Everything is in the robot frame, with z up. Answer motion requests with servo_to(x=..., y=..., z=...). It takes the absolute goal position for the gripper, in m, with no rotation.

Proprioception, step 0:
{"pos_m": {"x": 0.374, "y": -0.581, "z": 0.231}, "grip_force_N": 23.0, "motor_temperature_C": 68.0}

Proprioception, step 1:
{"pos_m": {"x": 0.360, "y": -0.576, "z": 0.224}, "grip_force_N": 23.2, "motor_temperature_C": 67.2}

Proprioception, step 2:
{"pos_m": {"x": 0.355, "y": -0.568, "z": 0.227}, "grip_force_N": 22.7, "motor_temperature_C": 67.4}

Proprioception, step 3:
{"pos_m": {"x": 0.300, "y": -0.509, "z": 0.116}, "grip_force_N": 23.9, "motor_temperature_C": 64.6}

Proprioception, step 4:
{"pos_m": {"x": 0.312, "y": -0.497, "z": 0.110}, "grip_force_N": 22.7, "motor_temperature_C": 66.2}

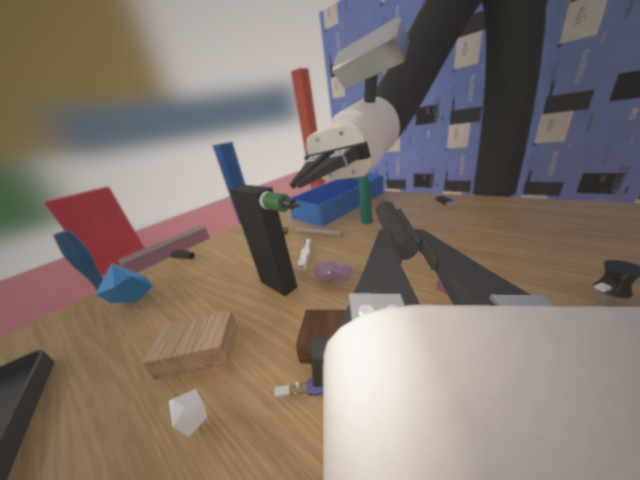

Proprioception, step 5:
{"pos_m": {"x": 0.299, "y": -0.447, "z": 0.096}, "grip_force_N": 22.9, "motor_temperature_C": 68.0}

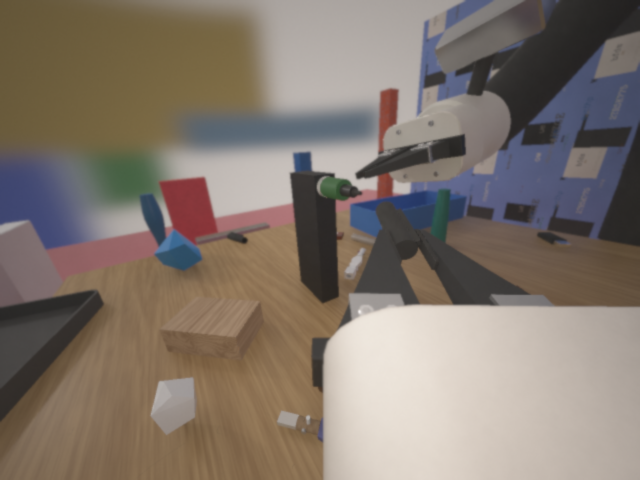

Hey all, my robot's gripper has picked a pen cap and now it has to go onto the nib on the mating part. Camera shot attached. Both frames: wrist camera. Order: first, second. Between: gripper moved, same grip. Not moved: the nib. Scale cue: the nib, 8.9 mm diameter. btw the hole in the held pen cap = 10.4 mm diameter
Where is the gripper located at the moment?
{"x": 0.299, "y": -0.447, "z": 0.096}
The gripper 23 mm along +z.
servo_to(x=0.299, y=-0.447, z=0.119)
